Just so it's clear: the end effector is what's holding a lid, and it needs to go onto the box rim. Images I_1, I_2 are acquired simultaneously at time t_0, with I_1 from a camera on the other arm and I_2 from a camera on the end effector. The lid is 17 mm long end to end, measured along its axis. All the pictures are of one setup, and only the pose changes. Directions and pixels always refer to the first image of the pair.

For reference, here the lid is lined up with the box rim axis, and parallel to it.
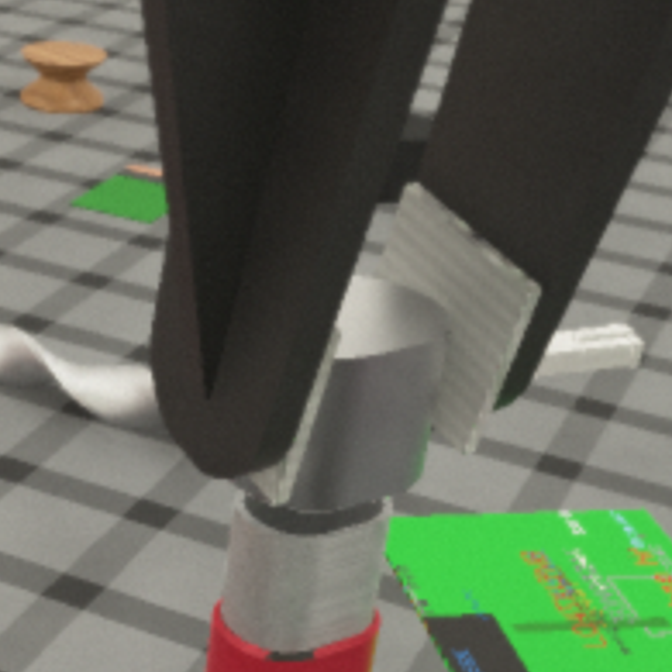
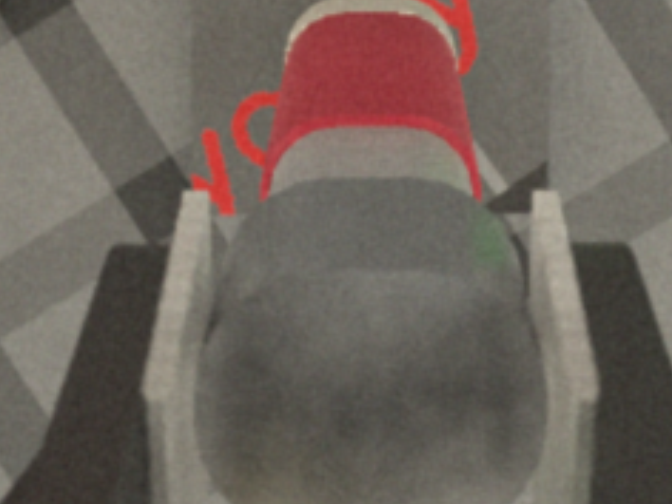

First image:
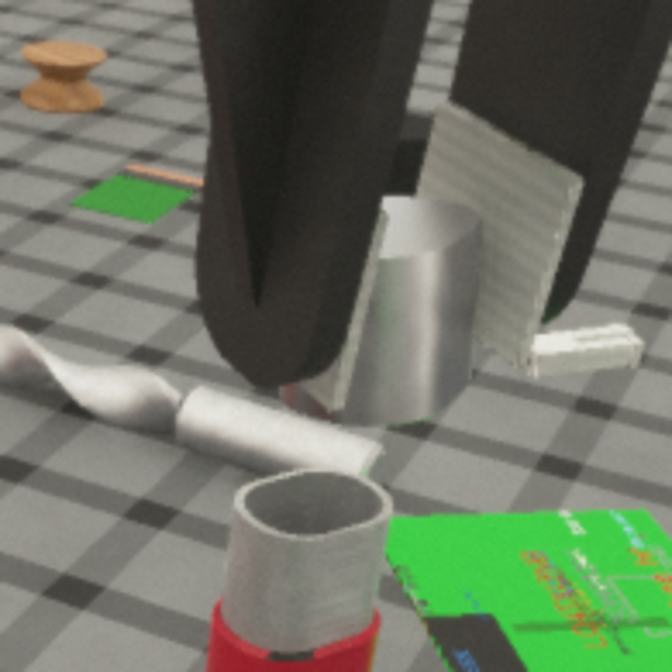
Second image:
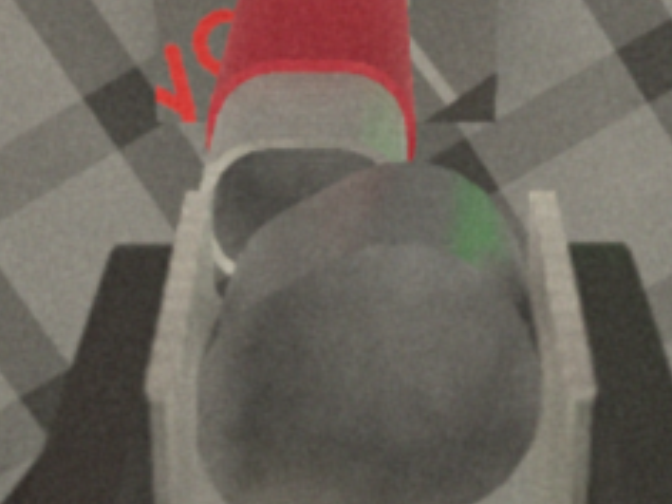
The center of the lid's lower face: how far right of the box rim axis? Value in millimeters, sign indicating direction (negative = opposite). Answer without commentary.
4
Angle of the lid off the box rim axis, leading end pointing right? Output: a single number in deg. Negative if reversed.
7
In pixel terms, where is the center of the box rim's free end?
(313, 502)
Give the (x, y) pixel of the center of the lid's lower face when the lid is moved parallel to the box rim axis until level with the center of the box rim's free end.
(358, 491)

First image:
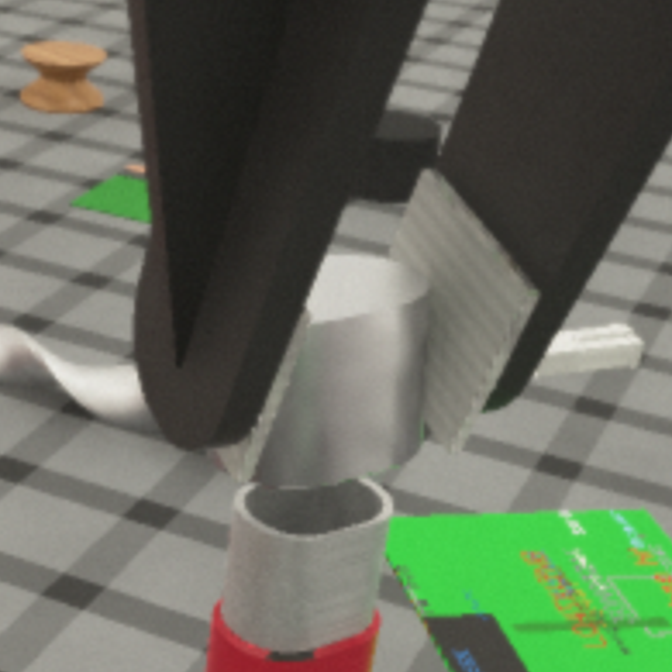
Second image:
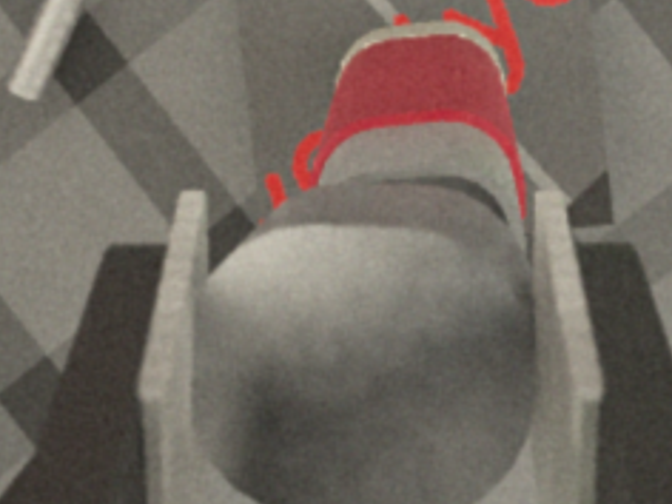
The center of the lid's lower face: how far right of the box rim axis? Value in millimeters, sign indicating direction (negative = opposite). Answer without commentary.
-1
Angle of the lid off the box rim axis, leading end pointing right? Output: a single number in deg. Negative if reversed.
7
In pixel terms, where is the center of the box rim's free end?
(313, 502)
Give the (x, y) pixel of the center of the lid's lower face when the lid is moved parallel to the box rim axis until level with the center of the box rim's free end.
(304, 513)
